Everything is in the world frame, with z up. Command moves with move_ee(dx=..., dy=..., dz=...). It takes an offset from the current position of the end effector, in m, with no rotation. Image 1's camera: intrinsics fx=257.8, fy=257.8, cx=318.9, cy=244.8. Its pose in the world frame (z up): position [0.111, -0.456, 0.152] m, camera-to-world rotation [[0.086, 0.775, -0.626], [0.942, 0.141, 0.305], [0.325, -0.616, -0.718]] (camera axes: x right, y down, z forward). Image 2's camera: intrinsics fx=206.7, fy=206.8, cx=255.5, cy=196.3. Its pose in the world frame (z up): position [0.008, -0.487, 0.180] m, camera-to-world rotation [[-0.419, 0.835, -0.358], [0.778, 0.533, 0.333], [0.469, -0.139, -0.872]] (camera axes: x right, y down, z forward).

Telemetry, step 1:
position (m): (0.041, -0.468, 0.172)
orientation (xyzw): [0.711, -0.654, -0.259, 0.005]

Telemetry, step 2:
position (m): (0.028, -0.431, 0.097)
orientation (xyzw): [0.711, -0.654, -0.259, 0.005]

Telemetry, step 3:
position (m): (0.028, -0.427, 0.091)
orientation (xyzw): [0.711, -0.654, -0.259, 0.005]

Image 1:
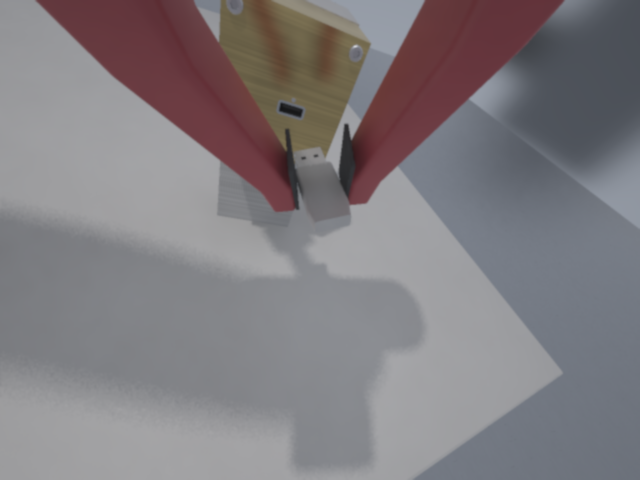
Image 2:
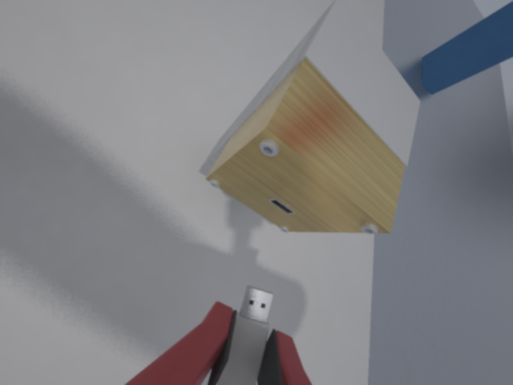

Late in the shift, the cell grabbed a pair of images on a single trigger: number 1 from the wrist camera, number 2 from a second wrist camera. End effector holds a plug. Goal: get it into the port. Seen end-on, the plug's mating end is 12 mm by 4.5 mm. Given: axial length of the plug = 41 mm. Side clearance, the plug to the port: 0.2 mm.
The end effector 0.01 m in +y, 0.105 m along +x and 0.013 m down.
move_ee(dx=0.105, dy=0.010, dz=-0.013)
